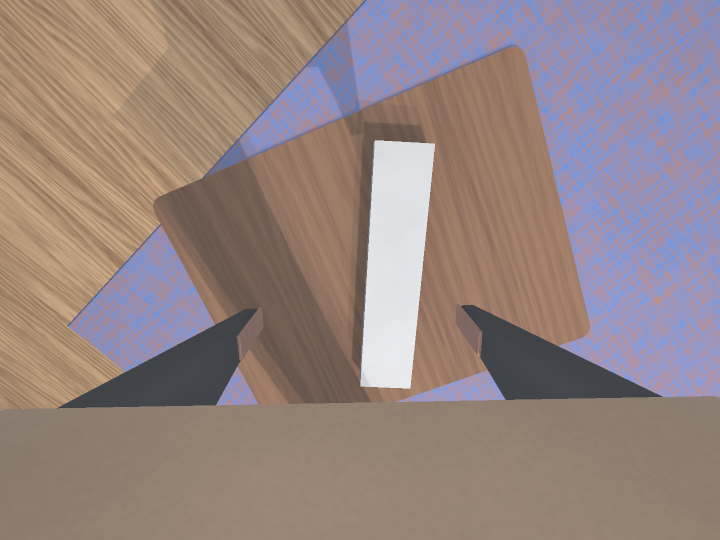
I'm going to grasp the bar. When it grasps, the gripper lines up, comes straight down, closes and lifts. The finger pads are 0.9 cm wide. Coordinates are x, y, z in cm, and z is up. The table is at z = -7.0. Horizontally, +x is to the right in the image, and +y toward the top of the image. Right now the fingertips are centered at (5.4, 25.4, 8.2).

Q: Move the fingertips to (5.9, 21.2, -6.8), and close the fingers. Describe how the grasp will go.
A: A finger hits the bar on the way in.

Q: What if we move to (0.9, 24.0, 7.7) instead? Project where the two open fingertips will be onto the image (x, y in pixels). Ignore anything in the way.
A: (168, 343) and (351, 340)

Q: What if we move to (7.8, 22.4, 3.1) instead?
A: (330, 331) and (468, 329)
